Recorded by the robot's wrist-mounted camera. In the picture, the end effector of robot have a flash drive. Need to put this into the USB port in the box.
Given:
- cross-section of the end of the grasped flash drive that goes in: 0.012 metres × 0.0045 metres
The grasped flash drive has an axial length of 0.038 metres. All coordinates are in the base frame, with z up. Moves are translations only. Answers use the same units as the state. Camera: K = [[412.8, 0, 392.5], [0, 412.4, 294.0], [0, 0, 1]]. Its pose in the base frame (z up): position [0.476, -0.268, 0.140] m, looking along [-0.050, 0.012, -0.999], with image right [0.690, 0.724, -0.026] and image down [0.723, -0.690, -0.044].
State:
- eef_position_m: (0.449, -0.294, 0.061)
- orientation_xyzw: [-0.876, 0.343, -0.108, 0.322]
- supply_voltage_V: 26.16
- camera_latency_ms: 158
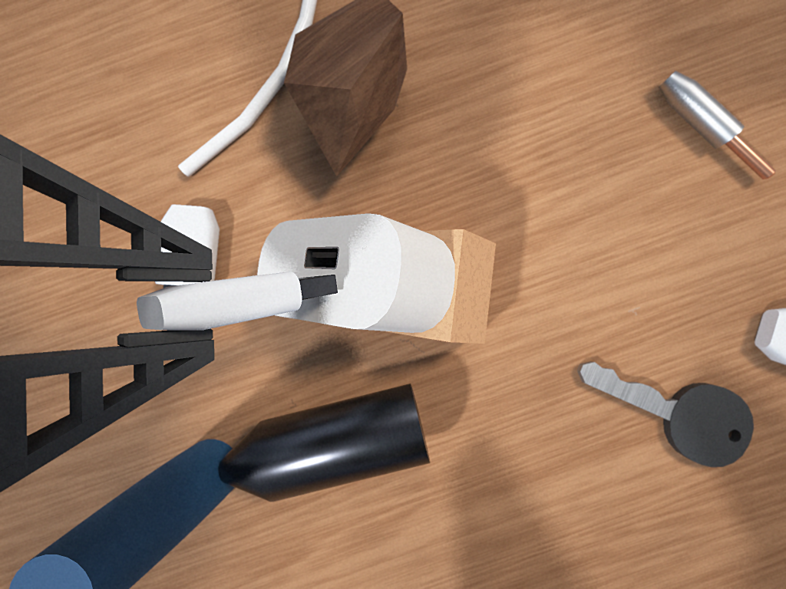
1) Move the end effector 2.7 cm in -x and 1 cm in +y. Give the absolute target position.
(0.422, -0.284, 0.061)
